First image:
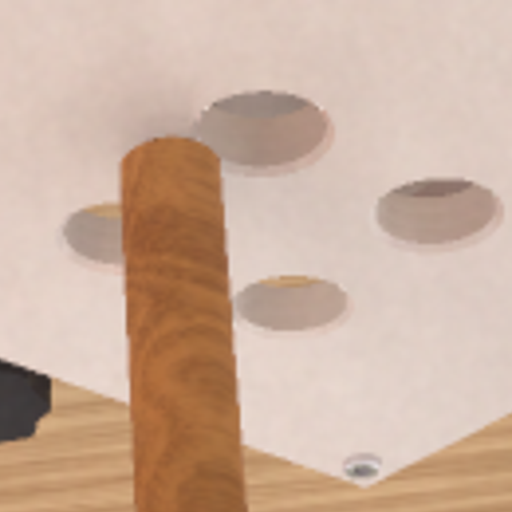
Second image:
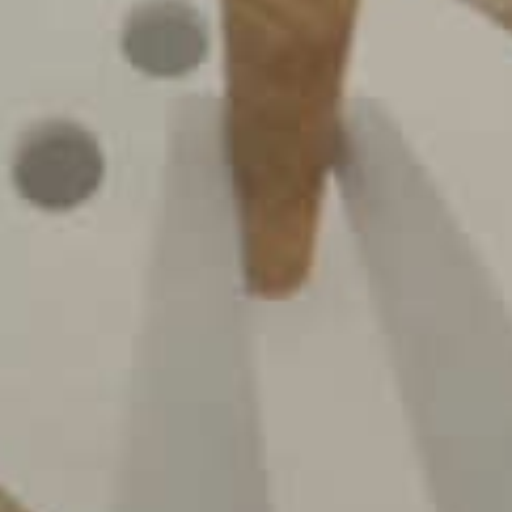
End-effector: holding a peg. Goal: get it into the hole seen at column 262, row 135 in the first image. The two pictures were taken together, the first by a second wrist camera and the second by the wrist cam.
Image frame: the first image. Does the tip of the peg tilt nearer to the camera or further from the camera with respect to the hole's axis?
further
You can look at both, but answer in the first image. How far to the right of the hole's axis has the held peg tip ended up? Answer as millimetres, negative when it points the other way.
-9
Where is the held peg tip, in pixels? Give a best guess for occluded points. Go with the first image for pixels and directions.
(169, 164)
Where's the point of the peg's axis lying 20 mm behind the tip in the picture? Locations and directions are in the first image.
(180, 342)
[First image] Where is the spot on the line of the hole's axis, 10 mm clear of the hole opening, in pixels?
(263, 223)
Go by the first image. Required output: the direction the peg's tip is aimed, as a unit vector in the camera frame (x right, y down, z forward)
[-0.06, -0.88, 0.48]
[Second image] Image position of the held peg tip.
(271, 260)
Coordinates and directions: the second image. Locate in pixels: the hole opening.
(199, 269)
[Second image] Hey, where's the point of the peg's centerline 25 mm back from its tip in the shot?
(275, 206)
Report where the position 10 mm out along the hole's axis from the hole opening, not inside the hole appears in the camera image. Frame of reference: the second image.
(201, 247)
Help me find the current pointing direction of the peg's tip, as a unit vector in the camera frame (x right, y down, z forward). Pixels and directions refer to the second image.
[0.06, 0.45, 0.89]
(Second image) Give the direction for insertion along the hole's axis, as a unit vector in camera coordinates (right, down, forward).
[0.00, 0.48, 0.88]
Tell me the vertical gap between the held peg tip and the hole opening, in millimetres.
3
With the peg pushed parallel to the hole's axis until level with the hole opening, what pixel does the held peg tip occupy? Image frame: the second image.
(269, 267)
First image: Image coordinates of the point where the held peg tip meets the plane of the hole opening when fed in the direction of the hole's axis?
(169, 137)
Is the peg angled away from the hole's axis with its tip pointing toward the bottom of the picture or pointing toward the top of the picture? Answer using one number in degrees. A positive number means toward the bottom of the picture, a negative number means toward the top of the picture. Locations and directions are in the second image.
-1.5
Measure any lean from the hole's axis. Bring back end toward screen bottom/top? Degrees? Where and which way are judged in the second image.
Toward screen top, 1.5°
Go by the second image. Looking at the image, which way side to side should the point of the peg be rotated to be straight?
Left
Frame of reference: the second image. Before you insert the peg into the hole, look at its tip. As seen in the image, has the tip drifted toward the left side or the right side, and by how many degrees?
The right side, 3.3 degrees
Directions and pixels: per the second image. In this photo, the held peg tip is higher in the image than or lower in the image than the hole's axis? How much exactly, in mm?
0 mm
